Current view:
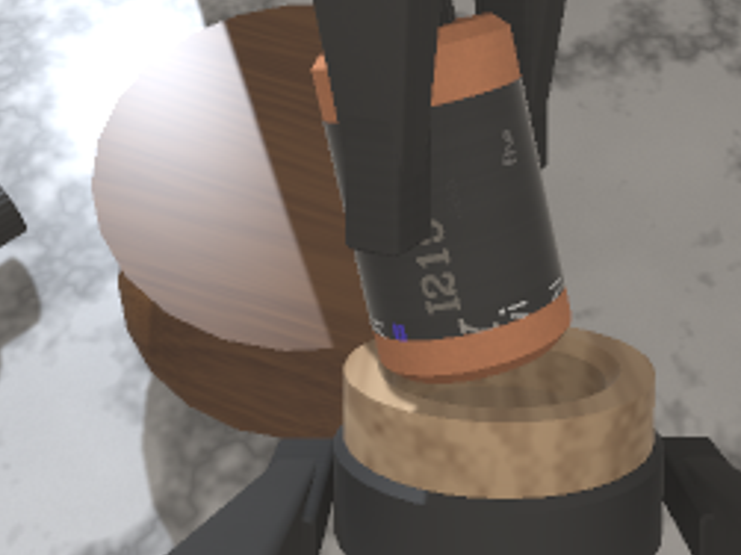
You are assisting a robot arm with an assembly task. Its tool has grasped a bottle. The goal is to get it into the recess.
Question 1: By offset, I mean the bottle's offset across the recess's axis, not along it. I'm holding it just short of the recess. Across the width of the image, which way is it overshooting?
To the left.
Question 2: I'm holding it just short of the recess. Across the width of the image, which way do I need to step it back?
To the right.
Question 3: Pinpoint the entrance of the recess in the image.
(499, 363)
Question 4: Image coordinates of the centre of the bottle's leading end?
(478, 347)
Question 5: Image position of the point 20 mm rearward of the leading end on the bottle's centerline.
(447, 211)
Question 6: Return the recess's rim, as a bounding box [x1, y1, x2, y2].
[392, 332, 606, 402]
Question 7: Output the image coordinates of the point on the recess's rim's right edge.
(605, 365)
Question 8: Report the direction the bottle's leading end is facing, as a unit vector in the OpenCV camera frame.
[0.21, 0.97, 0.12]
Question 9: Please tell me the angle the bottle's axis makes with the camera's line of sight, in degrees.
71
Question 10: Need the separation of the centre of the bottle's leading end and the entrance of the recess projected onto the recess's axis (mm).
2.9
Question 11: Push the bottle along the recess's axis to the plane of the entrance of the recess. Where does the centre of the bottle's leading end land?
(478, 368)
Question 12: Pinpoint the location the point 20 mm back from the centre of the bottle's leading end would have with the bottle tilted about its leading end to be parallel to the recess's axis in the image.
(479, 207)
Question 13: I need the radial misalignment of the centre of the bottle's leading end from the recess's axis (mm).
3.5
